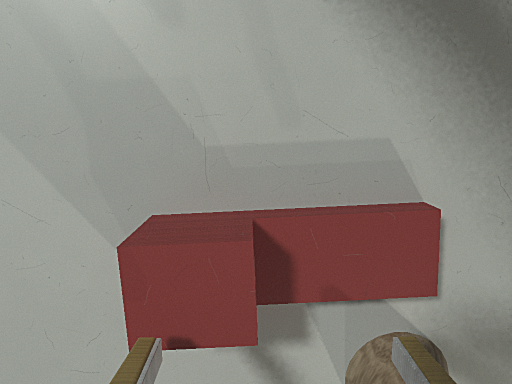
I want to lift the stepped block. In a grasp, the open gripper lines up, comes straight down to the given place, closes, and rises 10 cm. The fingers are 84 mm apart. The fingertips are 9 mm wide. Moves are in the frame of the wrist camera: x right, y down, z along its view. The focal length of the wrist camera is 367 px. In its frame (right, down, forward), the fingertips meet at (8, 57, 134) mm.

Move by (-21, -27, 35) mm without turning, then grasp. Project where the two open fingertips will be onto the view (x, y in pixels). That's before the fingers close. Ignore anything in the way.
(135, 258) and (318, 257)

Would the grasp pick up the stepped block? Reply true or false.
true
